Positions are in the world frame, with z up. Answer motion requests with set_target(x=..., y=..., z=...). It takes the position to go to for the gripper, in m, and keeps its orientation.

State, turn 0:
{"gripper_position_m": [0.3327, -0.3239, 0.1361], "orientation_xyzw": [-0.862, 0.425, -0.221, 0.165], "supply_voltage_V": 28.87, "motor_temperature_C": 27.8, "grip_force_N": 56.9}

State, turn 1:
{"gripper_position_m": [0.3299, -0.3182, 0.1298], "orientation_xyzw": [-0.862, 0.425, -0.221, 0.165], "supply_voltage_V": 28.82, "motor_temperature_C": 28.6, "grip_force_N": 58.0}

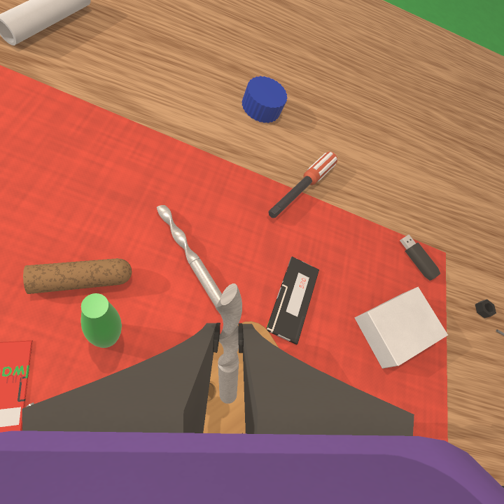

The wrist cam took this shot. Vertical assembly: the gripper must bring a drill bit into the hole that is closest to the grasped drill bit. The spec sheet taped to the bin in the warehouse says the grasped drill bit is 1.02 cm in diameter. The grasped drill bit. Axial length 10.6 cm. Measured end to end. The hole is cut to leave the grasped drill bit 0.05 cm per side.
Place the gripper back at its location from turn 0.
set_target(x=0.3327, y=-0.3239, z=0.1361)

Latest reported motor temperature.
28.6 C

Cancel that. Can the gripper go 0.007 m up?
set_target(x=0.3299, y=-0.3182, z=0.1368)
